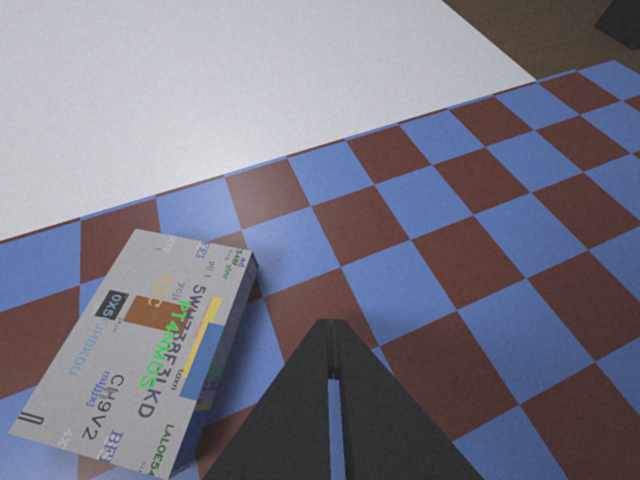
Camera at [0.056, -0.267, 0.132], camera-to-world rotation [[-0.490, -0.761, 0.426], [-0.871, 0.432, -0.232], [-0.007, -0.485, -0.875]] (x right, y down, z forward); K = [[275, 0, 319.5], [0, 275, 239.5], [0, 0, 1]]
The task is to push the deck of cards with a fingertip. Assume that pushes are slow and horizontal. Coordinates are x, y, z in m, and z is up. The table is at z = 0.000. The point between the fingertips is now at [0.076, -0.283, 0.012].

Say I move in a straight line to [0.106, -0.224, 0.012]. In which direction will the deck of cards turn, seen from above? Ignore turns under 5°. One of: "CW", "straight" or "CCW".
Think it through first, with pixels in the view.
The push goes from [330, 323] to [174, 330].
In the view, it goes mostly left.
The center of mass is at [159, 332]. Projected to the push's height, it's at [155, 330].
The push's line passes through the center of mass.
Pushing left, through the center of mass, slides it with almost no turn.
Answer: straight

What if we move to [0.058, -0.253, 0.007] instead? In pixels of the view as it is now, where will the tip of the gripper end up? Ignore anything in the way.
[288, 406]

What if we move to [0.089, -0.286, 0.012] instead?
[323, 293]

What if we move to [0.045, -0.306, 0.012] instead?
[419, 363]

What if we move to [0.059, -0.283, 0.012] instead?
[353, 362]
